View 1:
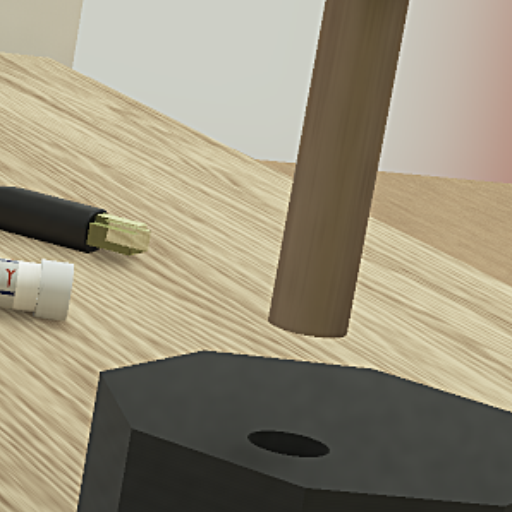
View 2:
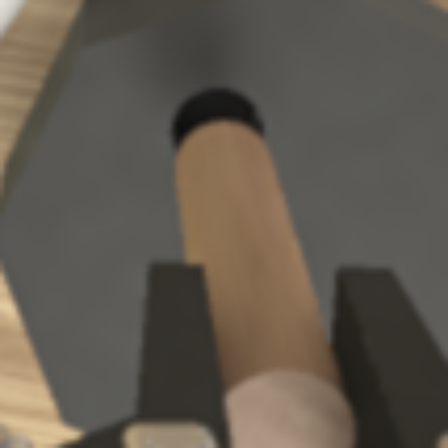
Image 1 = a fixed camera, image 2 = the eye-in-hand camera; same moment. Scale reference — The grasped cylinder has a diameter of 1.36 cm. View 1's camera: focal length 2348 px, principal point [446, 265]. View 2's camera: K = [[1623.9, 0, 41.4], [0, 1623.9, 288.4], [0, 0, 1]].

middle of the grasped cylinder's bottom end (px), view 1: [307, 326]
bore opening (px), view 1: [288, 443]
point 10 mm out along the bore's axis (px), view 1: [299, 387]
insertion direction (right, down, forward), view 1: [-0.19, 0.96, 0.18]
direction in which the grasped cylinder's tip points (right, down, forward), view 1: [-0.19, 0.96, 0.18]
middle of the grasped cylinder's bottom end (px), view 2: [222, 168]
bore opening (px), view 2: [217, 132]
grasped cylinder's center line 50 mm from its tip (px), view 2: [254, 307]
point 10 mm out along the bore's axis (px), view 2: [221, 152]
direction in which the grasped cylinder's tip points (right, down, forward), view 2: [0.03, -0.38, 0.92]
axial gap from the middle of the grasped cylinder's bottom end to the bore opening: 21.0 mm
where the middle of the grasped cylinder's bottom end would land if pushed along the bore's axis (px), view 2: [213, 125]
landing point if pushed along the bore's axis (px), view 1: [285, 445]
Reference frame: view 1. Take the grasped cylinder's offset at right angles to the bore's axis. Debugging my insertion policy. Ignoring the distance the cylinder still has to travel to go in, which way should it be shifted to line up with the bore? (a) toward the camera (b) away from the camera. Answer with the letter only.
b
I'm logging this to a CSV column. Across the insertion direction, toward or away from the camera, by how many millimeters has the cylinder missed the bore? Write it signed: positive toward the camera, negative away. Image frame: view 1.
1.2
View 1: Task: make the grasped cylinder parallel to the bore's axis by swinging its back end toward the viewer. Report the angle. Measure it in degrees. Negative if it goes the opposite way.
0
